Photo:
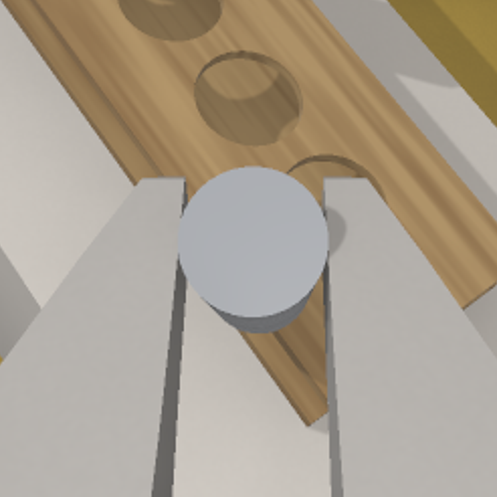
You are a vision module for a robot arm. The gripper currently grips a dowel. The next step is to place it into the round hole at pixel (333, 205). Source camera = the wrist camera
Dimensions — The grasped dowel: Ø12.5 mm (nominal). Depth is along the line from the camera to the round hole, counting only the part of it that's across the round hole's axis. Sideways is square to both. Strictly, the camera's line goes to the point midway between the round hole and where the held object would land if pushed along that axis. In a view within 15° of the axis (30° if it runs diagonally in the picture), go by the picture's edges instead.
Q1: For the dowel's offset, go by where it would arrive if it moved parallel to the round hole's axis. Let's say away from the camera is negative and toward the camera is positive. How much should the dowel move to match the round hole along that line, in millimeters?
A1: -16 mm
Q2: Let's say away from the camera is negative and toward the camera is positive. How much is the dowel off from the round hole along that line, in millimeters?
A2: +16 mm
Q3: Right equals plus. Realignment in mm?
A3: 3 mm
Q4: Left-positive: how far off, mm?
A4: 3 mm
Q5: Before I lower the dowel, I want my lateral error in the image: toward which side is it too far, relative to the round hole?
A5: The left.
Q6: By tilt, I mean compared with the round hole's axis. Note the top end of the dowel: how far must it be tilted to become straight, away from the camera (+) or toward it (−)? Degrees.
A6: 20°
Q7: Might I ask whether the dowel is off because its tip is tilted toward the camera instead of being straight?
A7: No
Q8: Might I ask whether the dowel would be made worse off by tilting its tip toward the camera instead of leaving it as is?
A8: No
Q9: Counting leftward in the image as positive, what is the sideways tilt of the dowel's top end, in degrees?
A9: 3°
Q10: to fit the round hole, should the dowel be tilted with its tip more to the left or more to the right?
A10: left
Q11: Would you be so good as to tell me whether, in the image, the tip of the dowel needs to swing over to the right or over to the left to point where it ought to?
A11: It needs to swing 3° over to the left.
